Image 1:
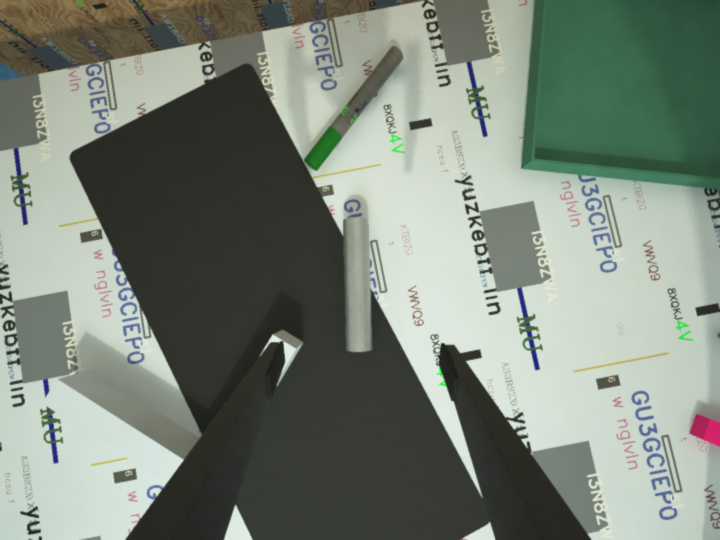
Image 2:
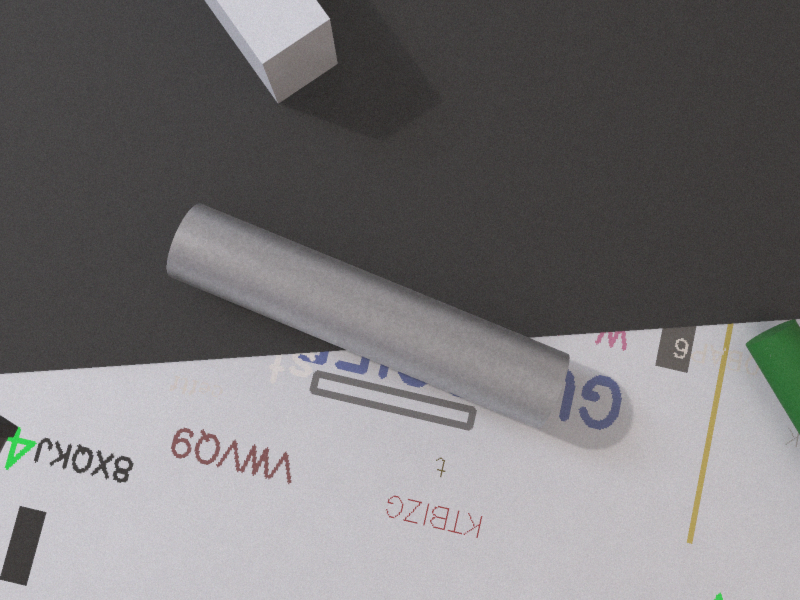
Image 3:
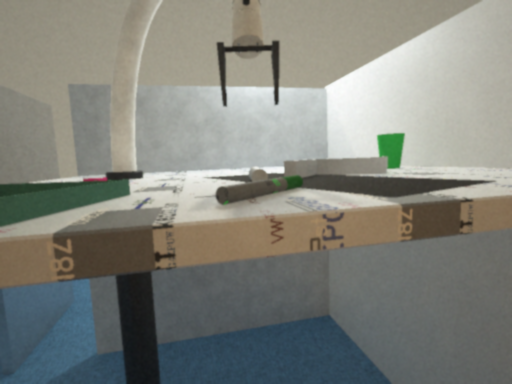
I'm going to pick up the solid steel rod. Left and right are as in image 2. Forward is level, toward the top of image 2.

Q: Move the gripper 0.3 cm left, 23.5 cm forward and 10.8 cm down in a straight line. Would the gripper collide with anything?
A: Yes.
